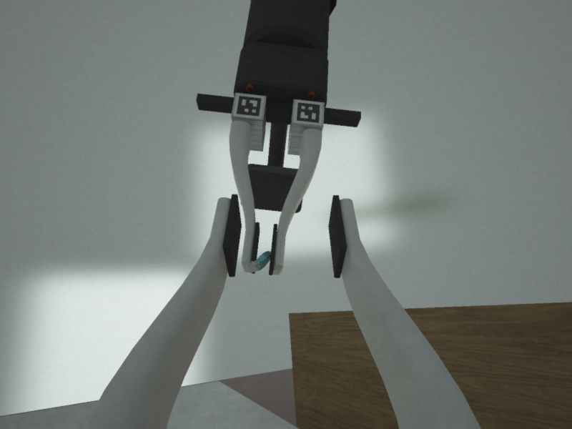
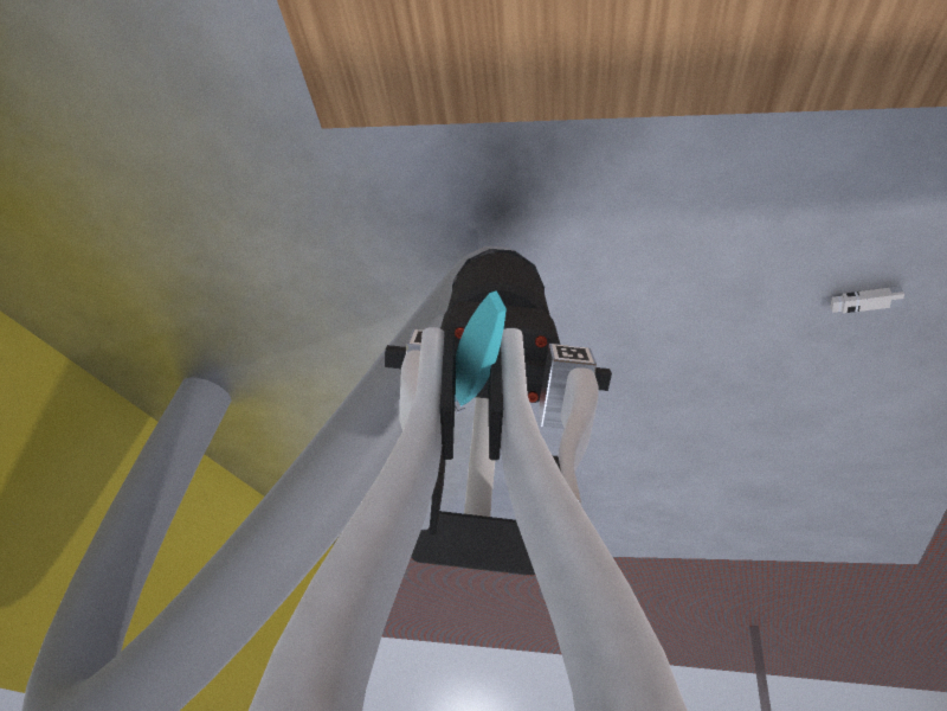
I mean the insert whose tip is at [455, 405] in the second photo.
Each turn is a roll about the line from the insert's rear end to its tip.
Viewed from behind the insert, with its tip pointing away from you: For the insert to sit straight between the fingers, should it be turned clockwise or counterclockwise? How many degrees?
Clockwise, 26°
